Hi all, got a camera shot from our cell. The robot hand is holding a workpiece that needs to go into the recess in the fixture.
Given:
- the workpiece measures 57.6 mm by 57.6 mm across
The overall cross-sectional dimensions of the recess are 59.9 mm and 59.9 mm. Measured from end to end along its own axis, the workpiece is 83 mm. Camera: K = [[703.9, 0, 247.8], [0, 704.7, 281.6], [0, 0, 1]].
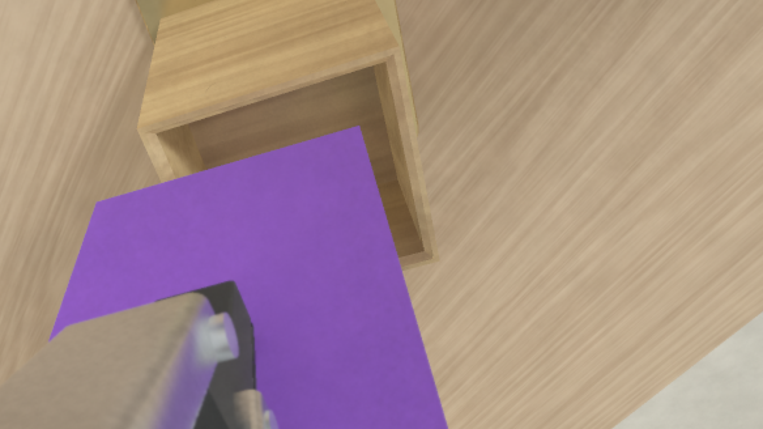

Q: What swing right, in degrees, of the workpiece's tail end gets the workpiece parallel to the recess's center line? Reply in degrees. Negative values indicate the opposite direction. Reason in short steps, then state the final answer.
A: Leading end at (263, 271)
30 mm back along its center line: (266, 360)
If it were straight, that would be at (270, 364)
The difference has a component of 3.6 px left
At about 5.07 px/mm, that's 3.6 / 5.07 = 0.7 mm
Its tail end leans asin(0.7 / 30) = 1° that way, so its leading end points right
Final answer: 1

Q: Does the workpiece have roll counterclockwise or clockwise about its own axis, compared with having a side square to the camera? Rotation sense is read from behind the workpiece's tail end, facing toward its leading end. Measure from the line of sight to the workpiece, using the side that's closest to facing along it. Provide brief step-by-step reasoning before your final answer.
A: Across its leading end, its midline runs from (148, 301) to (387, 239)
Square to the camera, that would run from (139, 274) to (388, 267)
So it's rolled about 16° counterclockwise
Final answer: counterclockwise

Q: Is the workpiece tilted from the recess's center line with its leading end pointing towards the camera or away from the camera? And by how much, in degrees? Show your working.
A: Leading end at (263, 271)
30 mm back along its center line: (266, 360)
If it were straight, that would be at (270, 364)
The difference has a component of 3.8 px towards the camera
At about 3.6 px/mm, that's 3.8 / 3.6 = 1.1 mm
Its tail end leans asin(1.1 / 30) = 2° that way, so its leading end points away from the camera
Final answer: 2° away

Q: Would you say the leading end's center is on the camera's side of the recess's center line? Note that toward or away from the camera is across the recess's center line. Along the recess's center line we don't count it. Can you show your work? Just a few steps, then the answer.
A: Leading end at (263, 271), recess at (299, 200)
Gap along the axis ≈ 35.1 mm
Pushed straight in, it lands at (258, 191)
Its miss has a component of 13.4 px towards the camera
Scale that way ≈ 3.15 px/mm
Offset = 13.4 / 3.15 = 4.3 mm
Final answer: yes

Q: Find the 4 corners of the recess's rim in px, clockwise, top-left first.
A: (155, 137), (387, 64), (425, 255), (230, 306)

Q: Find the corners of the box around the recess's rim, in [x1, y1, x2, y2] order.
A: [155, 64, 425, 306]

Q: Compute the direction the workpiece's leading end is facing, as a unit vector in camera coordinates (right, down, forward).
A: [0.00, -0.60, 0.80]

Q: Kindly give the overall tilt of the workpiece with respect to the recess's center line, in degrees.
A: 2
